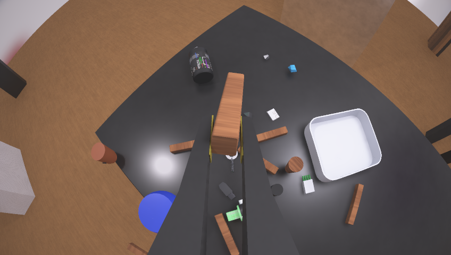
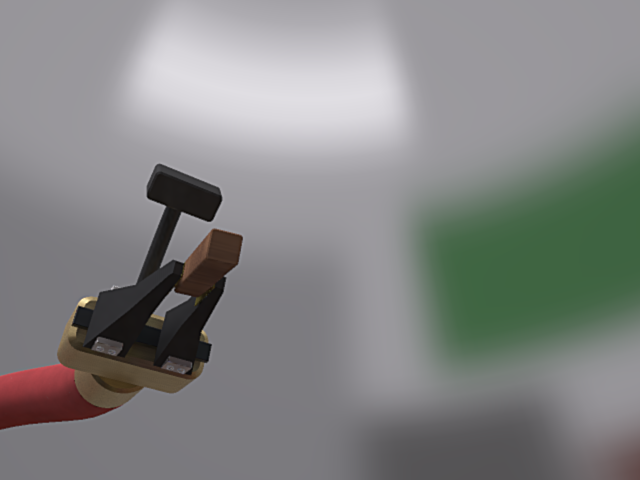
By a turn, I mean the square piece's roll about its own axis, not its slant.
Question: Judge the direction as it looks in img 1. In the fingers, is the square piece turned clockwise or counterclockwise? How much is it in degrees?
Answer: clockwise, 4°

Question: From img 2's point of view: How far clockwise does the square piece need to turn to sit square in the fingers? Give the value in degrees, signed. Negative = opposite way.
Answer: 4

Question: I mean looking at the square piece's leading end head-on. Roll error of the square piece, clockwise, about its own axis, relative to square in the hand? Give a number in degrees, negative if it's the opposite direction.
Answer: -4

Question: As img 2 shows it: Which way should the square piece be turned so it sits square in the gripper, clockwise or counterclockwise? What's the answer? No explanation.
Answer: clockwise

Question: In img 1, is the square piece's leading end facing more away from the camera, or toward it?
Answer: away
